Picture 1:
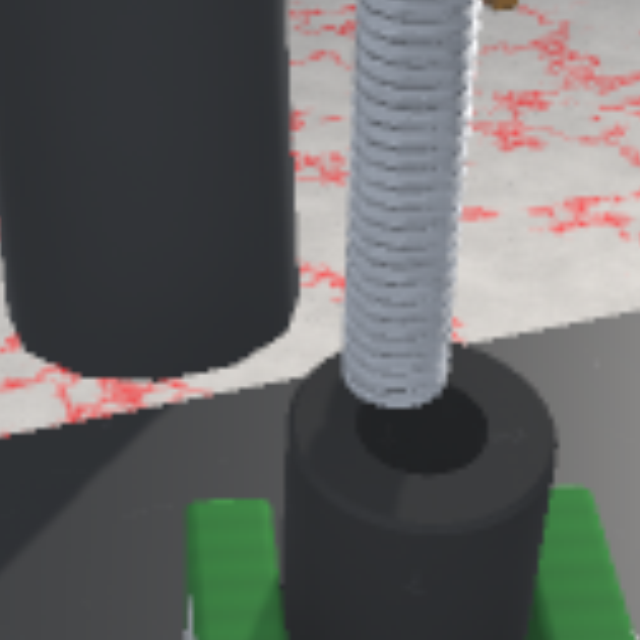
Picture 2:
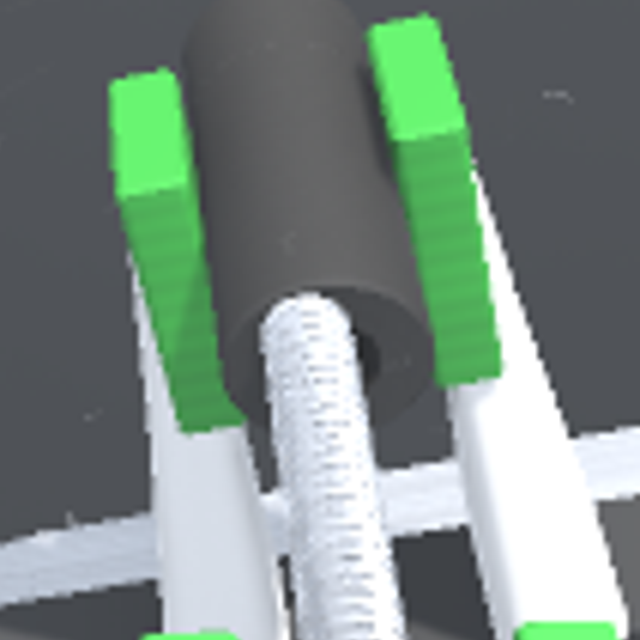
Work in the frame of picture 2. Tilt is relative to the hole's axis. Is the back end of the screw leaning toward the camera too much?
Yes

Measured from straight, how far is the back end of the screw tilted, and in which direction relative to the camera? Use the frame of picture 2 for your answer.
2°, toward the camera

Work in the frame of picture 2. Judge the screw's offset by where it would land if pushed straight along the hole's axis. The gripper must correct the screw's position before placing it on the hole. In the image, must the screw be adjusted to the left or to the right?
To the right

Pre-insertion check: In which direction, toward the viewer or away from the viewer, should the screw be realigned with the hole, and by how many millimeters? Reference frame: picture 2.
Away from the viewer, 4 mm

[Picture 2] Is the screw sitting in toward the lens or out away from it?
in
